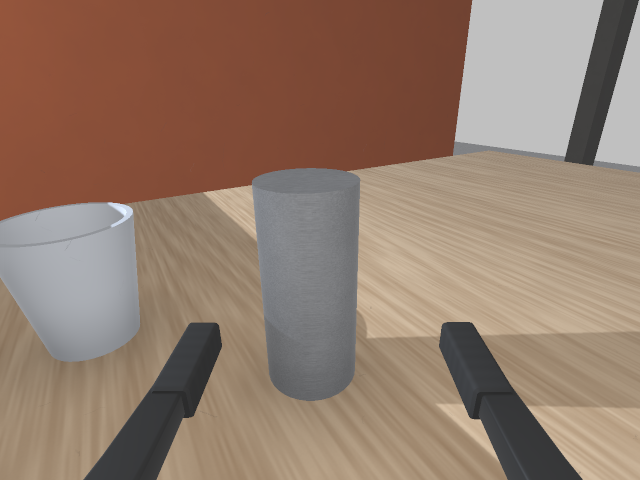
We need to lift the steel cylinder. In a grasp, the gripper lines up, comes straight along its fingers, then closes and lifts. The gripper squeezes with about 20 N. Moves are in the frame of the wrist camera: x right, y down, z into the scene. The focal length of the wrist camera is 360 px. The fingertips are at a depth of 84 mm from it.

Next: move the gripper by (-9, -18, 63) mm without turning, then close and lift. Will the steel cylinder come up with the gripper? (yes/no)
no

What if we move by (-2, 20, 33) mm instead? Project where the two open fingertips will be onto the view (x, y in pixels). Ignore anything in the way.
(244, 368) and (401, 368)

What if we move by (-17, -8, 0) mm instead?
(148, 300) and (366, 299)
